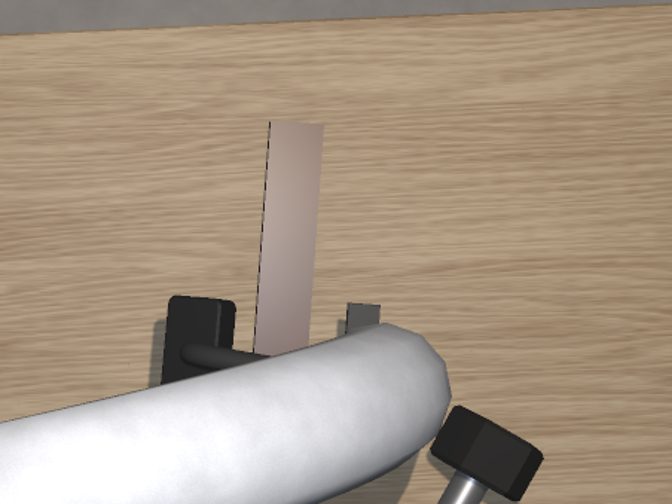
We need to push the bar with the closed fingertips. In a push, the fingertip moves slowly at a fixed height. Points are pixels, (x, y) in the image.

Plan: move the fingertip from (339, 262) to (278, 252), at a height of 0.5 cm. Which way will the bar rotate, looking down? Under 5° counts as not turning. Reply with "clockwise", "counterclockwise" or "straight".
straight
